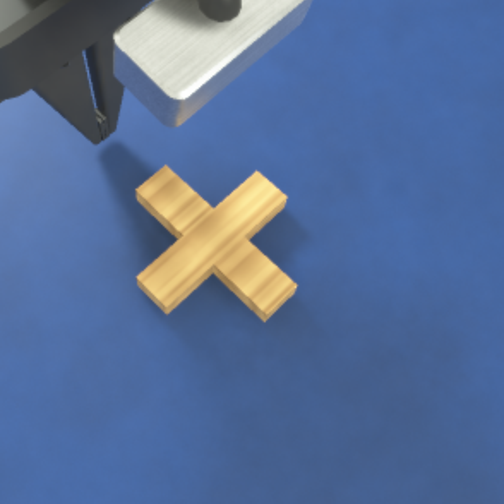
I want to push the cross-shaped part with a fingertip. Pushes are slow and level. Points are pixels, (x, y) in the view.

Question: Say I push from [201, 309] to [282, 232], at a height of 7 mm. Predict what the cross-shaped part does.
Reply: It slides, and turns counterclockwise by about 45° (seen from above).
